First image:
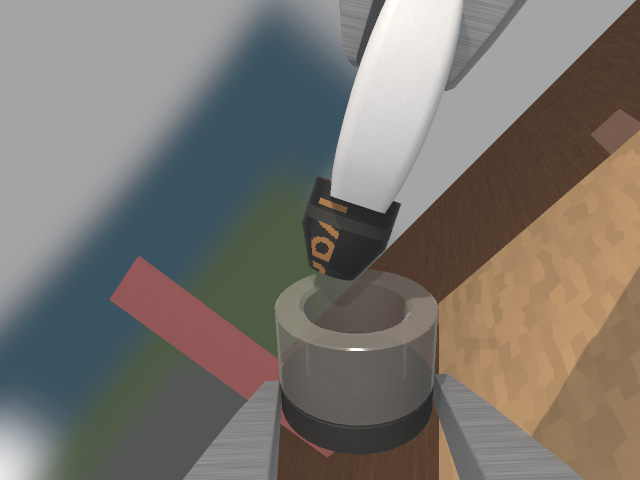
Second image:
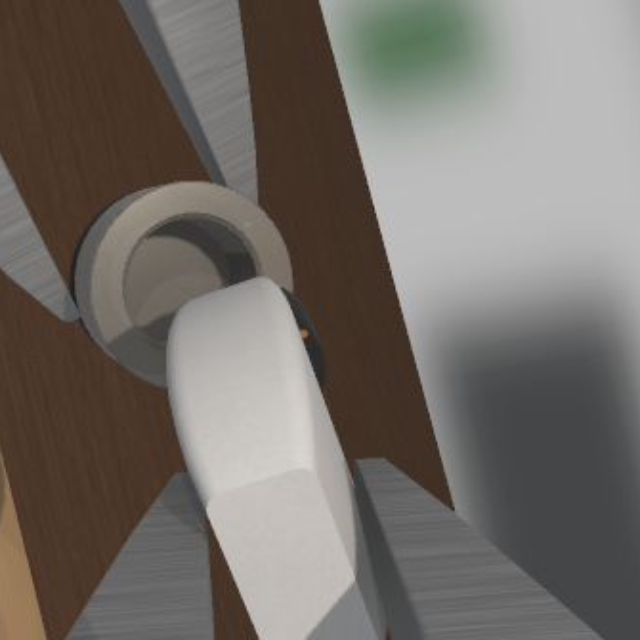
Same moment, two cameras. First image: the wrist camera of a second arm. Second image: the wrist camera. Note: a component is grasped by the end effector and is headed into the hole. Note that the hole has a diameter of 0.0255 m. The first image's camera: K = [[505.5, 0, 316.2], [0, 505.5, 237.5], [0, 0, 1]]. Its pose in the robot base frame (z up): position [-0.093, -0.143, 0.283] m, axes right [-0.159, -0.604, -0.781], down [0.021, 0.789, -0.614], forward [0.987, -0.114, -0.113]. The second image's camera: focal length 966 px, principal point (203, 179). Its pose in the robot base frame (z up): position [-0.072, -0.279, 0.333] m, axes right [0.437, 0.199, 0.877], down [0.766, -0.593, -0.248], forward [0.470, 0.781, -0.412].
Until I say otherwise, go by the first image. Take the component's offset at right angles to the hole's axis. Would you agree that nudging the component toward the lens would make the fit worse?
No
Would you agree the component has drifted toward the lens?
No
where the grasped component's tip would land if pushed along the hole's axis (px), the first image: (331, 287)
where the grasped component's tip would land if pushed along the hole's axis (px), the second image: (239, 313)
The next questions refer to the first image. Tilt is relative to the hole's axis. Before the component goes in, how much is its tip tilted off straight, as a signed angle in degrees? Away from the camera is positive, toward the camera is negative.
-15°
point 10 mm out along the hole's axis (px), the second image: (208, 288)
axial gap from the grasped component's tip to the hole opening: 4.4 mm
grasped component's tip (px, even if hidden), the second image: (246, 315)
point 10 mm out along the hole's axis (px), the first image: (355, 265)
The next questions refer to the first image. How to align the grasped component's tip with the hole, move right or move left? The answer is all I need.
right
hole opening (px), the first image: (355, 302)
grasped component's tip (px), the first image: (331, 271)
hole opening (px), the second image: (194, 285)
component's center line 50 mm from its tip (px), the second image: (276, 475)
